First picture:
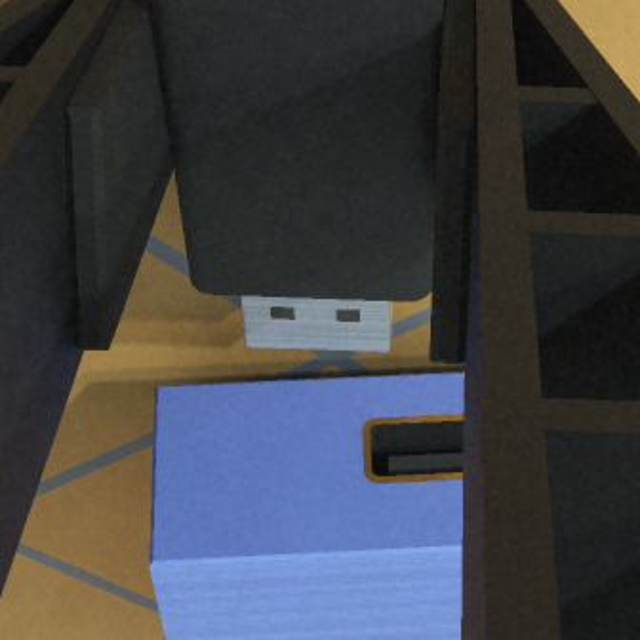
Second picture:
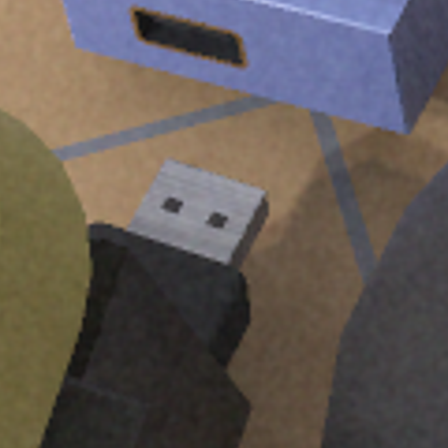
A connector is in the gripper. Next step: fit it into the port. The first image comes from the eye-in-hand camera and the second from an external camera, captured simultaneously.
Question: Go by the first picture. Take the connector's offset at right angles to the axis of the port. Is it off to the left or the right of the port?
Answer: left
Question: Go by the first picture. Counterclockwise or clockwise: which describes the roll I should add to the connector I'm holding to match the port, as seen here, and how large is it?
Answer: Counterclockwise, 5°.
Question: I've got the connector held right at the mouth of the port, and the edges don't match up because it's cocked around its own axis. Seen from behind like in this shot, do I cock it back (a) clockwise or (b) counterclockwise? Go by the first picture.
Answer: b
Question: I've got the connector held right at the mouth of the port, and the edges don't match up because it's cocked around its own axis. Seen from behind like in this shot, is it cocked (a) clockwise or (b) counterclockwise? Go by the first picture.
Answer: a
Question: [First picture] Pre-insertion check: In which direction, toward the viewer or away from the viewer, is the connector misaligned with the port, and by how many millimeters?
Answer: Away from the viewer, 2.9 mm
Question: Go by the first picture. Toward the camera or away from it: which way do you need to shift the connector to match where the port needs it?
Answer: Toward
